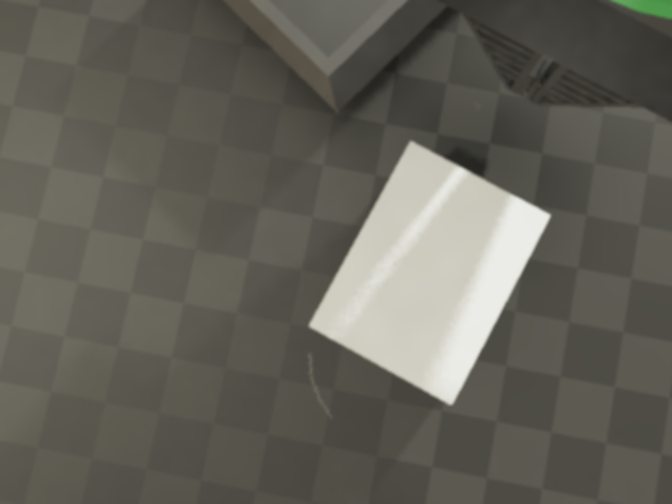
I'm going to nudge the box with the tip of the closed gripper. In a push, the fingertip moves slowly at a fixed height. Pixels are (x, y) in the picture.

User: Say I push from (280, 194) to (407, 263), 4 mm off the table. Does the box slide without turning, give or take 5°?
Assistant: Yes.
